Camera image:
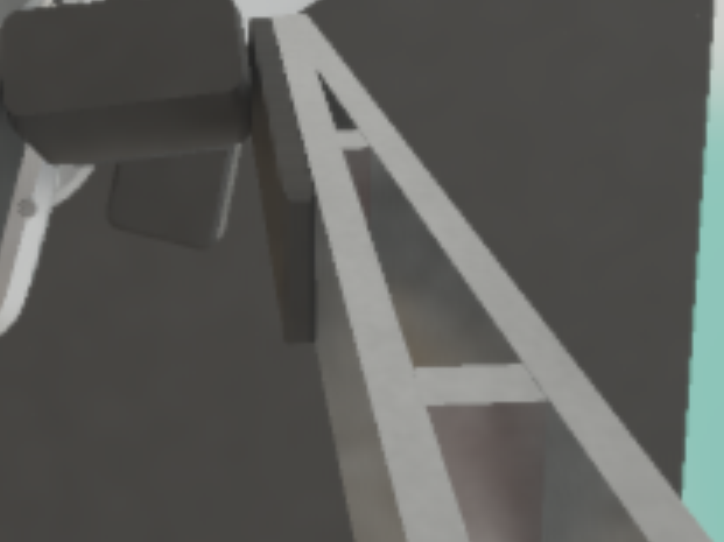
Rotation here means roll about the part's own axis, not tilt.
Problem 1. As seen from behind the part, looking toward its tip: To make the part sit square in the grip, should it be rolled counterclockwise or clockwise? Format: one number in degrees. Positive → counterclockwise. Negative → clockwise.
-4
